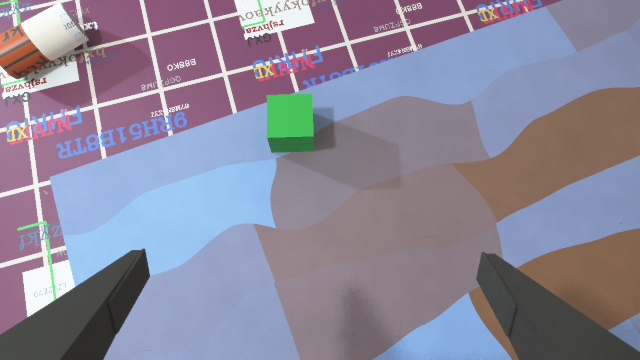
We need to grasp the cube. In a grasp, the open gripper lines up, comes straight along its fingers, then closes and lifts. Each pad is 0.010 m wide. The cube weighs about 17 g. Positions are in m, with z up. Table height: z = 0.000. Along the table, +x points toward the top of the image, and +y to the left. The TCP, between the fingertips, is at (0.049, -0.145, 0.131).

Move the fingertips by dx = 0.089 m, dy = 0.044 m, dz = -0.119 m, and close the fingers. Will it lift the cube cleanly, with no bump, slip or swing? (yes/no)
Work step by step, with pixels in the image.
Open fingertips: (163, 127) and (319, 129)
Their height above the table: 0.011 m
Way in: clear.
The fingers overlap it by 0.019 m from their tips.
Width at the pads: 0.027 m
Once gripped, the pads press on it head-on.
Weight: about 17 g
Center of mass: (291, 124)
The pads can hold that.
Answer: yes

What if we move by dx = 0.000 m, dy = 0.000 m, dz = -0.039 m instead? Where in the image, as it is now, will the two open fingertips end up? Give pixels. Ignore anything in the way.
(187, 270) and (439, 272)

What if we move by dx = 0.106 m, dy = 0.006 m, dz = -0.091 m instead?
(218, 80) and (388, 82)

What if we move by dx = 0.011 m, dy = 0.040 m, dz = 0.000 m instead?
(11, 224) and (337, 227)

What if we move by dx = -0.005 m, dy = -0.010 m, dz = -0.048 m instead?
(219, 283) and (459, 285)

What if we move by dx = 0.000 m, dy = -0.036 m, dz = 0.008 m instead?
(272, 260) and (623, 263)
